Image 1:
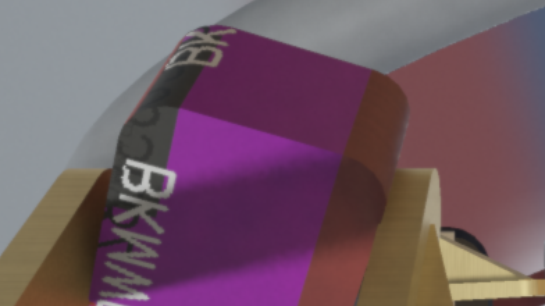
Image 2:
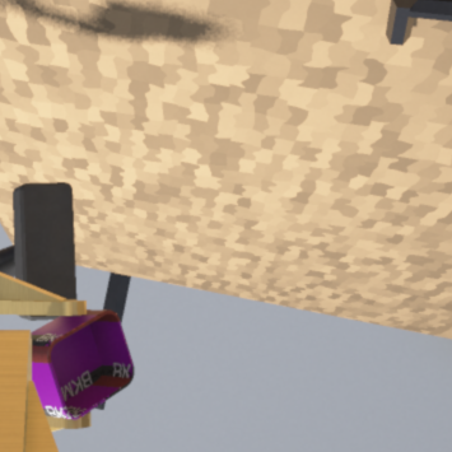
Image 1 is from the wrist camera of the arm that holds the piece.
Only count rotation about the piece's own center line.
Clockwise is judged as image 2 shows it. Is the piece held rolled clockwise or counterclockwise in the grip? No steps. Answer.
counterclockwise
